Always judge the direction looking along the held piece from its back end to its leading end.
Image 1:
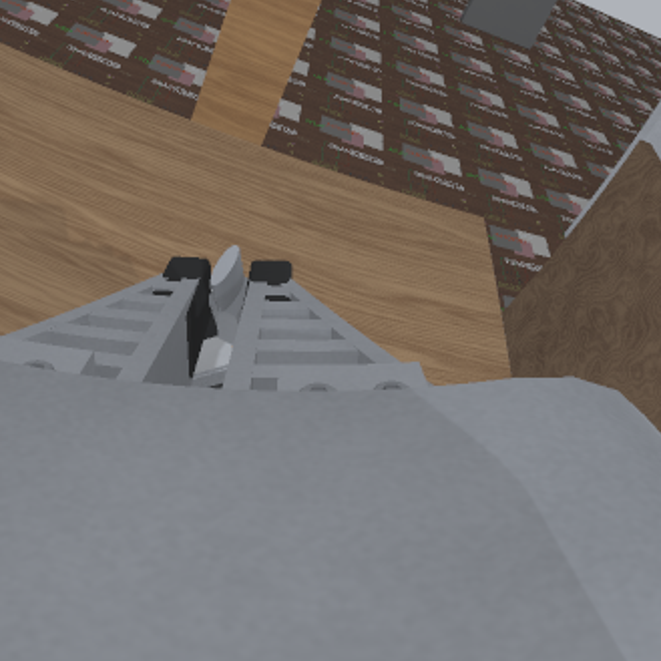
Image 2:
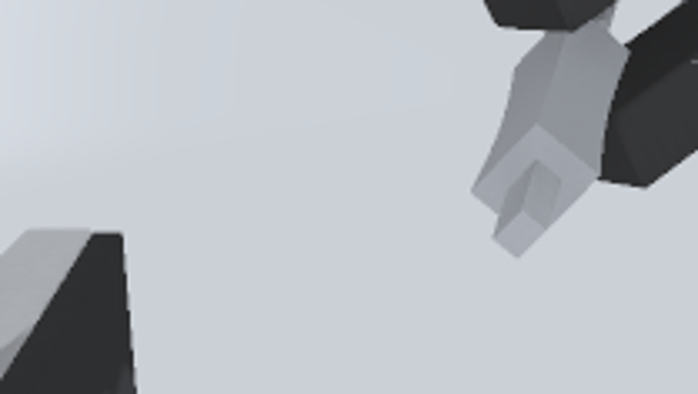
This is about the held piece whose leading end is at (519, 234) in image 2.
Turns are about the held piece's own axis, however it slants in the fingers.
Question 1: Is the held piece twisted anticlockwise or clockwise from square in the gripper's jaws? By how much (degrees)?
clockwise, 25.3°

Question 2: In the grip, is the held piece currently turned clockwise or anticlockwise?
clockwise

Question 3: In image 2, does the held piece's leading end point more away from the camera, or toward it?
toward
